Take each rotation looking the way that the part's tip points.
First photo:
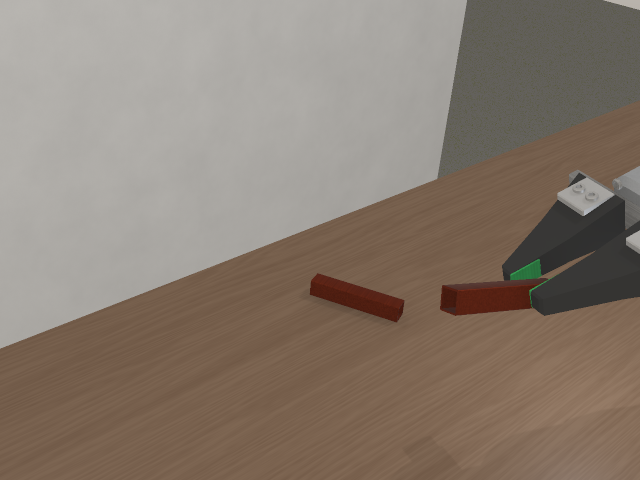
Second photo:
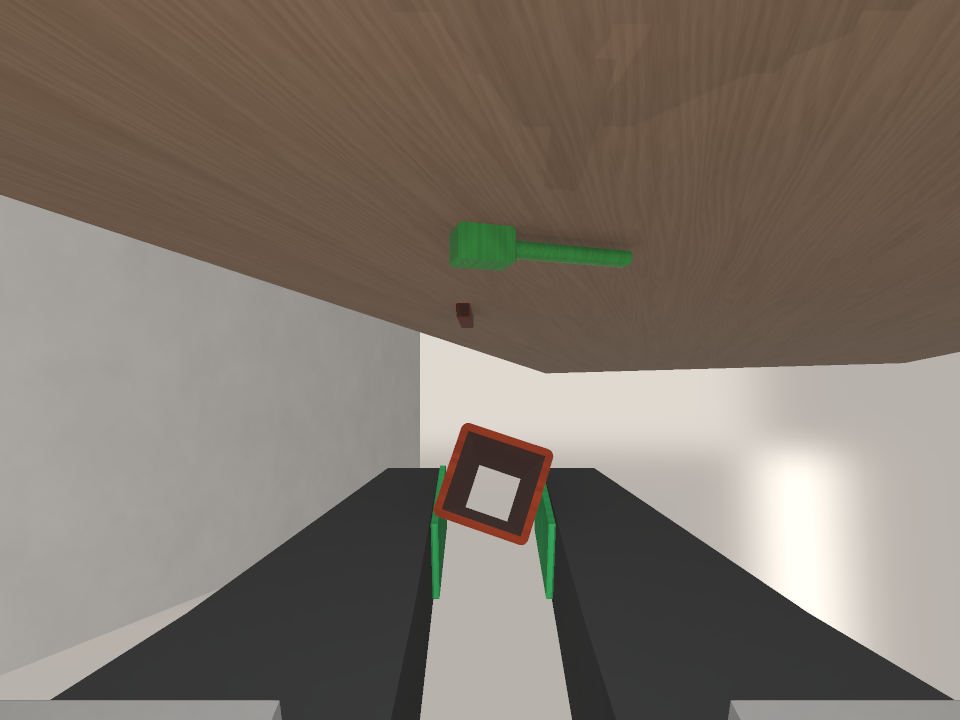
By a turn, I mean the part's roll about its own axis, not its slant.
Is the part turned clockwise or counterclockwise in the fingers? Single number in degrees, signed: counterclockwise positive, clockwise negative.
-19
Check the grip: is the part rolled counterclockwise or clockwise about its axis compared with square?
Clockwise
